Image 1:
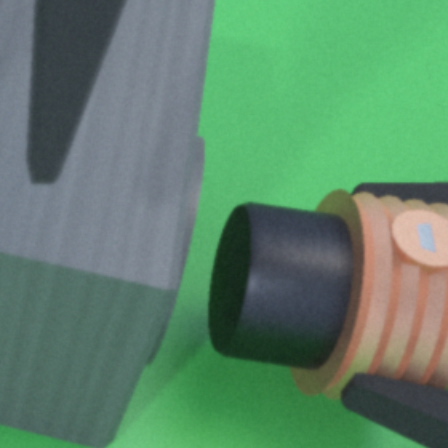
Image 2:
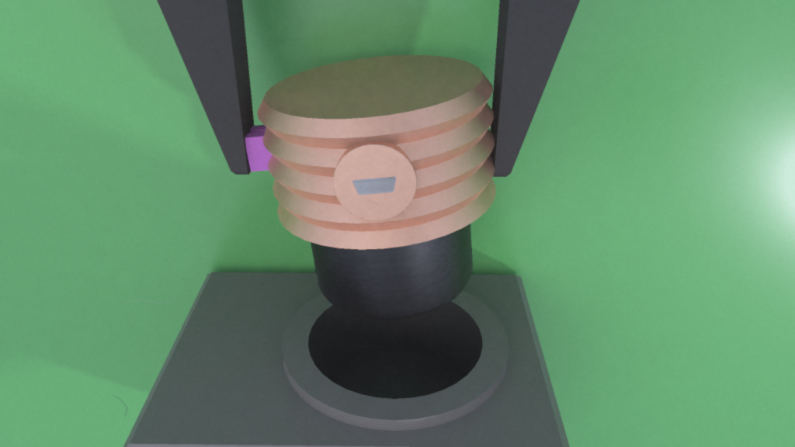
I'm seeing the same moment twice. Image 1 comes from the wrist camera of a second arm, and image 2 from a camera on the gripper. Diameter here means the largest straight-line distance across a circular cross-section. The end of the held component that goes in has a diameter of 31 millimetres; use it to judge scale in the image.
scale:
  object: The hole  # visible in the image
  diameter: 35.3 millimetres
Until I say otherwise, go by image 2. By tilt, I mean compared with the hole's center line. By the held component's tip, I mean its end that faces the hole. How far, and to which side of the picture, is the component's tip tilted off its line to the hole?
6° to the right
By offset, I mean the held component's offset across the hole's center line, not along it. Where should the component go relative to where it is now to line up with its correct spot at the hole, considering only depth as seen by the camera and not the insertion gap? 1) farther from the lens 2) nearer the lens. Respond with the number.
2
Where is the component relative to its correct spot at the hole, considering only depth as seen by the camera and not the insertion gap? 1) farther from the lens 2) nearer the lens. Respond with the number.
1
